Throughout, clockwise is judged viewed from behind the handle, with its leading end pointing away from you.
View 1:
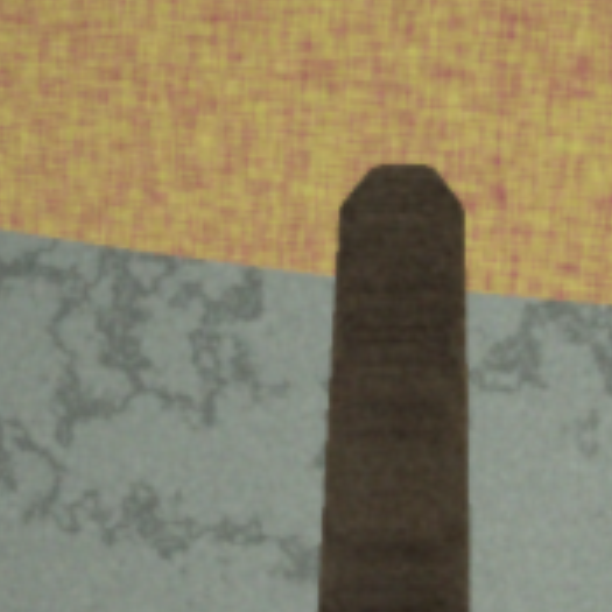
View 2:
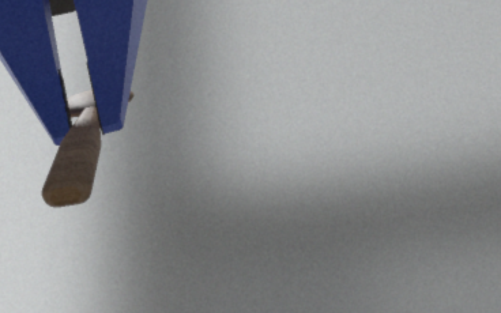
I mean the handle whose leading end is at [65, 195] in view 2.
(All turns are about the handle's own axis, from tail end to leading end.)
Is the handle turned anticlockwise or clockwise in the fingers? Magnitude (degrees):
Anticlockwise, 4 degrees
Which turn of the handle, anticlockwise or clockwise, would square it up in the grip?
Clockwise
